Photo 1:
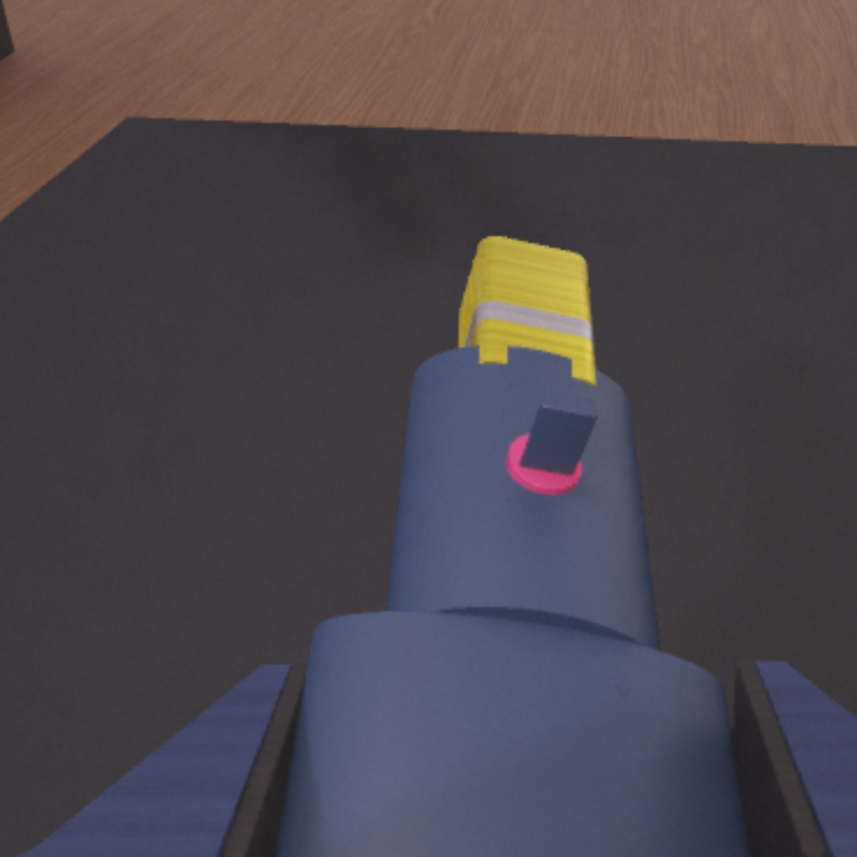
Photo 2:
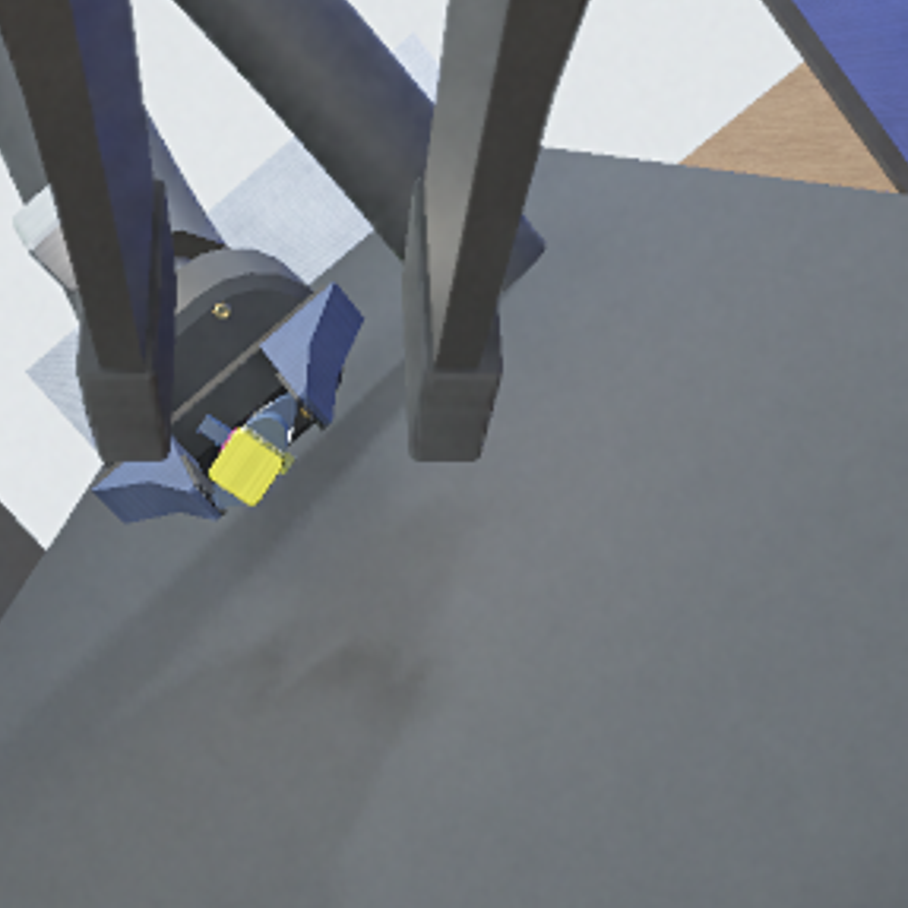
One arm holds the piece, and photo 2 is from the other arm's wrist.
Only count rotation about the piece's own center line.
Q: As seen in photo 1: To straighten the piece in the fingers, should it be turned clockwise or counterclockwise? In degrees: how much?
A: counterclockwise, 15 deg
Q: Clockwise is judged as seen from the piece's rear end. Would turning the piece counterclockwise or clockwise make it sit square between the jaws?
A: counterclockwise
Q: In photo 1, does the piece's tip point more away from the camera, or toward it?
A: away
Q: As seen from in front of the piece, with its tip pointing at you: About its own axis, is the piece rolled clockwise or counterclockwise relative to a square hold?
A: counterclockwise
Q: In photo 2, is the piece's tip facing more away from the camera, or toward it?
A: toward
